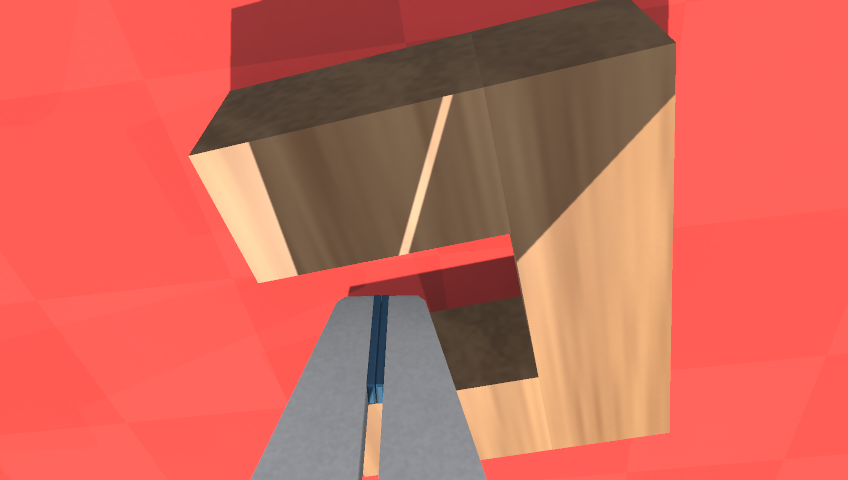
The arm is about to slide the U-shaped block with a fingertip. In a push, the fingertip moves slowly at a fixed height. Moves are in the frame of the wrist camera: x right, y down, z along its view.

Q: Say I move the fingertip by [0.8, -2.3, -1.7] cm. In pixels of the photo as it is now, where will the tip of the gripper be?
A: [432, 146]

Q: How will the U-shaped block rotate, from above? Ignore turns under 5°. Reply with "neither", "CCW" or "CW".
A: CW
